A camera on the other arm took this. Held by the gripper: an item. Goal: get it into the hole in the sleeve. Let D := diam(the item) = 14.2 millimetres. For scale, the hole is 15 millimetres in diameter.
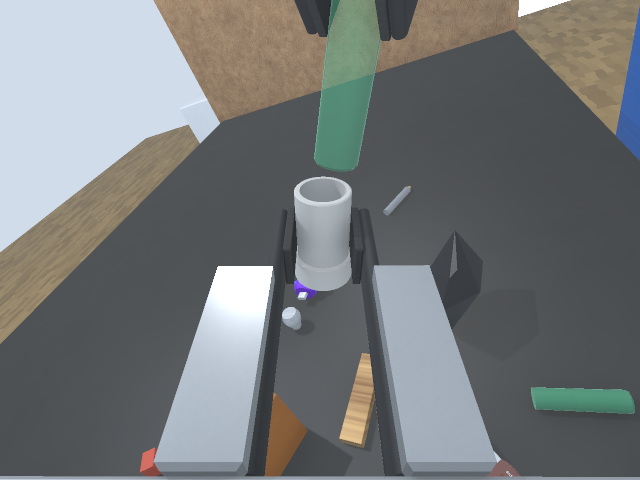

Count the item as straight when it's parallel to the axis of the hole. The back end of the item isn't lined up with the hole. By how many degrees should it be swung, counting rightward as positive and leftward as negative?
-7°
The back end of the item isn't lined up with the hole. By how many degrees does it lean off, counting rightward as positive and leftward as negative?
+7°
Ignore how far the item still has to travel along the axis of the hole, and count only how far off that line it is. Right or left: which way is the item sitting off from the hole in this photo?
right
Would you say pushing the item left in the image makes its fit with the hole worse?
No
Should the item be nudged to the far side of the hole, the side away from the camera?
No
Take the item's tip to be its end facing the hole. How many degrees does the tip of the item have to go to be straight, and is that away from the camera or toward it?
5°, away from the camera
